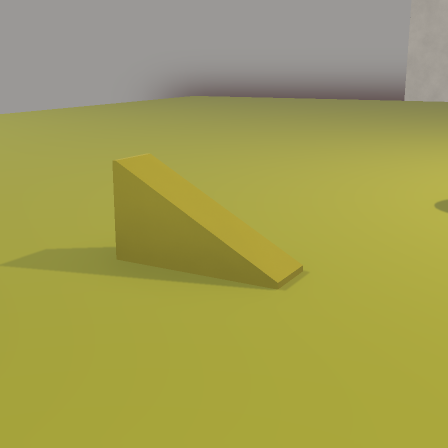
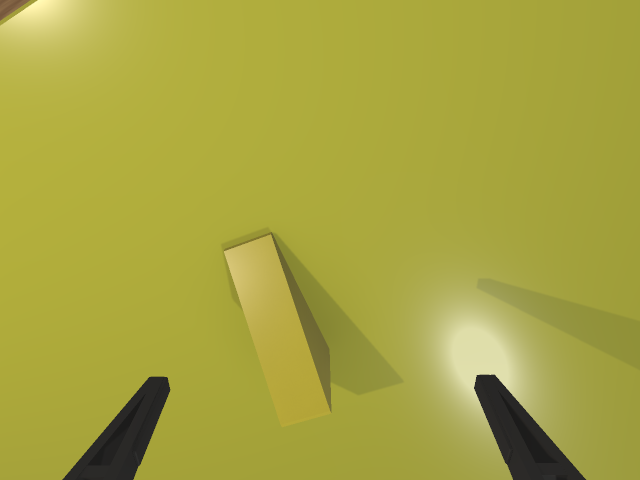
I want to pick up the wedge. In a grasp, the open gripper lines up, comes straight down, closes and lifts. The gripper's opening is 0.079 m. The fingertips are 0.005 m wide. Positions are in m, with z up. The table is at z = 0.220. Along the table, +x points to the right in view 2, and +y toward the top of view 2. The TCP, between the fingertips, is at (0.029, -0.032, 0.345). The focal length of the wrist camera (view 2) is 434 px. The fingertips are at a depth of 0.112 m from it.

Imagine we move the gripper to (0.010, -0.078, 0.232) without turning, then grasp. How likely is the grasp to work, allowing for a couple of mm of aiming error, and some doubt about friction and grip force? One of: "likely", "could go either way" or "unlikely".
could go either way

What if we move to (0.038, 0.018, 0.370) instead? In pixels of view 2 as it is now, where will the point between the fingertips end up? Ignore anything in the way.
(383, 258)

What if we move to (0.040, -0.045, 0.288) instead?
(349, 298)
